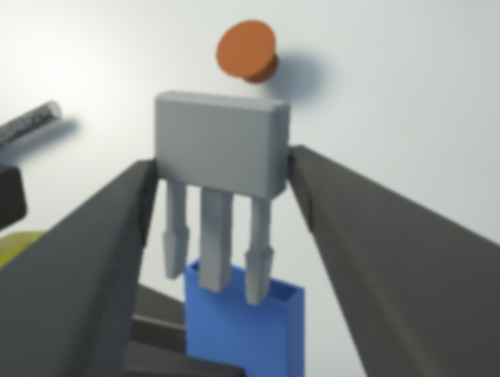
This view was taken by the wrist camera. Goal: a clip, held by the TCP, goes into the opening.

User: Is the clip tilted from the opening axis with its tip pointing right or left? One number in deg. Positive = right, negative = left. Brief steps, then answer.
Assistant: Tip at (214,285)
30 mm back along its center line: (217,167)
If it were straight, that would be at (210,168)
The difference has a component of 7.5 px right
At about 4.31 px/mm, that's 7.5 / 4.31 = 1.7 mm
Its rear end leans asin(1.7 / 30) = 3° that way, so its tip points left
=> -3
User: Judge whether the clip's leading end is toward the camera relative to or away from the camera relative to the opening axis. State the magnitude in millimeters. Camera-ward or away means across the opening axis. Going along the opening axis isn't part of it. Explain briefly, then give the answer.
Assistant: Tip at (214,285), opening at (241,278)
Gap along the axis ≈ 0.8 mm
Pushed straight in, it lands at (215,288)
Its miss has a component of 9.8 px toward the camera
Scale that way ≈ 2.12 px/mm
Offset = 9.8 / 2.12 = 4.6 mm
=> Toward, 4.6 mm
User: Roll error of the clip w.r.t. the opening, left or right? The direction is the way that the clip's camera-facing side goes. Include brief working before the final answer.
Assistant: Across its tip, its midline runs from (171,272) to (263,299)
Matched to the opening, that would run from (175,270) to (259,302)
So it's rolled about 8° right
=> Right
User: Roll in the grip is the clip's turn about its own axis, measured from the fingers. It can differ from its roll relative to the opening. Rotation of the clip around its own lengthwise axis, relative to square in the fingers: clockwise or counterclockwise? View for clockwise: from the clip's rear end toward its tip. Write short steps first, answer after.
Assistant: Across its tip, its midline runs from (171,272) to (263,299)
Square in the fingers, that would run from (163,284) to (266,286)
So it's rolled about 29° clockwise
=> Clockwise
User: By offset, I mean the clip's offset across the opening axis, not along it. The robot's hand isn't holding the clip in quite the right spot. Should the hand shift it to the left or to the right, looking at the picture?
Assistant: It should shift it to the right.
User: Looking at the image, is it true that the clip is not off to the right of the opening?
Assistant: Yes
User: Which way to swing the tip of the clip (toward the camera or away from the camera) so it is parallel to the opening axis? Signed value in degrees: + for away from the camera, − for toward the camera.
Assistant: 2
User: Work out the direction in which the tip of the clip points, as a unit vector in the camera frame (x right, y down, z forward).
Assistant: [-0.01, 0.98, 0.21]
